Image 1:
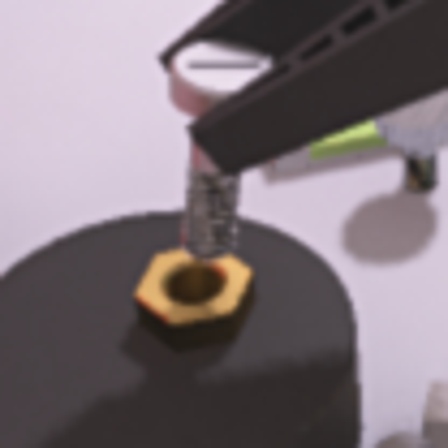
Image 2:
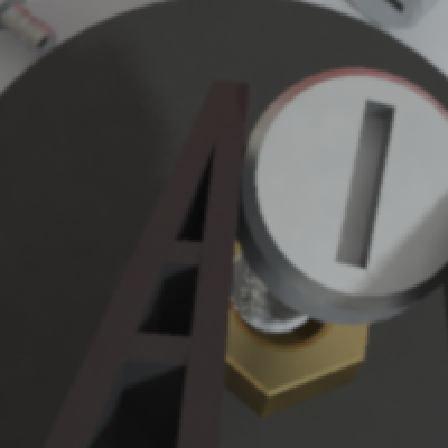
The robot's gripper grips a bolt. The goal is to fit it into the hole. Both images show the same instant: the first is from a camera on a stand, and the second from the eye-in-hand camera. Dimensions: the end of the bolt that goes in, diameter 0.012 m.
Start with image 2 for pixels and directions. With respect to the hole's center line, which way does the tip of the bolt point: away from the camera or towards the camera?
Away
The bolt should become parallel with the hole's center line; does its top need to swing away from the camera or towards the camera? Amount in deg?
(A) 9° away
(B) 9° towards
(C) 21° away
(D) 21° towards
A
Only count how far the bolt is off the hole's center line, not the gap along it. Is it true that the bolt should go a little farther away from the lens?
Yes
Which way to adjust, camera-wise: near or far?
Far.
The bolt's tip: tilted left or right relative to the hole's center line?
Left
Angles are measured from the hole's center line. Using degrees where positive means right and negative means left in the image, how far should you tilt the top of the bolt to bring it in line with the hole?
-7°
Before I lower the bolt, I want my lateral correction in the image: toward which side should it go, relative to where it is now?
The right.
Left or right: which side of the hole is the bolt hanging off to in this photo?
left
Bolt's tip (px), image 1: (208, 247)
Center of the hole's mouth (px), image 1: (194, 282)
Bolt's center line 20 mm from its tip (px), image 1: (214, 176)
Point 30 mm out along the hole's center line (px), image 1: (182, 187)
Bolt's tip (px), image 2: (273, 284)
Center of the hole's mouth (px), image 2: (285, 293)
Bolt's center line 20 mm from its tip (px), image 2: (304, 250)
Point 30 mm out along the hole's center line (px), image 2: (314, 198)
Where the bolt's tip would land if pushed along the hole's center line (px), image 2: (264, 318)
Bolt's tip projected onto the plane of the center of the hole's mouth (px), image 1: (212, 285)
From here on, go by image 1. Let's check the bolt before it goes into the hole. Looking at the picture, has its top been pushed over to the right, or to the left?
Right
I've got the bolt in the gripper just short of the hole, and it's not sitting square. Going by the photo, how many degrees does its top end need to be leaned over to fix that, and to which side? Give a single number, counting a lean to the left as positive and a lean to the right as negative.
9°
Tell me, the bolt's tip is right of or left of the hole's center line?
Right
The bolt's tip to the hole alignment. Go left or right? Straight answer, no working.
Left
